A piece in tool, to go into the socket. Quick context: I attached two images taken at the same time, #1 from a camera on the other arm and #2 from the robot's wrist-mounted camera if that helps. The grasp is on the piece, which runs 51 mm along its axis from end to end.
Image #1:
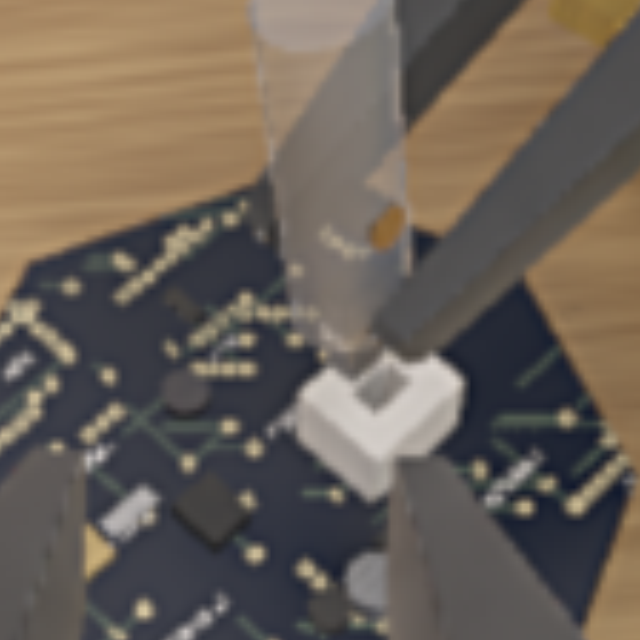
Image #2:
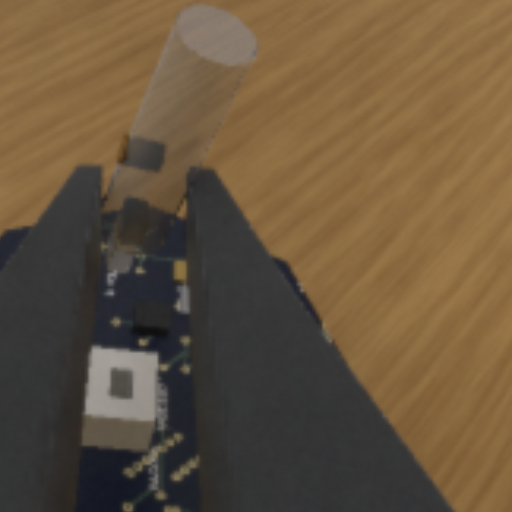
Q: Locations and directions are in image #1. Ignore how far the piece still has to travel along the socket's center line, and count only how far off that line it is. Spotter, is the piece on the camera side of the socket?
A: Yes

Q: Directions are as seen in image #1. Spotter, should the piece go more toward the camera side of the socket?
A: No

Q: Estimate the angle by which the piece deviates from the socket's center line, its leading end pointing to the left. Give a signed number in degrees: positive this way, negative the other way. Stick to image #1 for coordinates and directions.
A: -7

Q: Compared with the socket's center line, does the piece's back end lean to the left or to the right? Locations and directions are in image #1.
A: left

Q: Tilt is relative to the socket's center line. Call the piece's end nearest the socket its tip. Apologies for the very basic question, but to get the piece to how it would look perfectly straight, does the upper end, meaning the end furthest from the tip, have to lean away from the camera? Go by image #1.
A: No

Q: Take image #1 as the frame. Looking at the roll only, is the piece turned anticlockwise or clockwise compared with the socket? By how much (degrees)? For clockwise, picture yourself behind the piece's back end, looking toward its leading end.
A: anticlockwise, 1°
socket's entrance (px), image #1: [381, 387]
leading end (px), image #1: [358, 364]
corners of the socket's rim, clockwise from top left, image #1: [350, 393], [387, 359], [413, 381], [376, 415]
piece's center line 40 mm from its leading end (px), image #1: [330, 92]
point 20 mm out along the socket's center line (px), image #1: [393, 297]
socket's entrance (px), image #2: [121, 383]
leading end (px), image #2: [115, 261]
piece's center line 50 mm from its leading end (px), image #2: [214, 39]
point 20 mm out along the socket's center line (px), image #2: [134, 318]
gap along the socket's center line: 22.5 mm
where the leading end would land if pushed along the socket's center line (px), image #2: [102, 337]
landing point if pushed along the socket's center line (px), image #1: [348, 461]
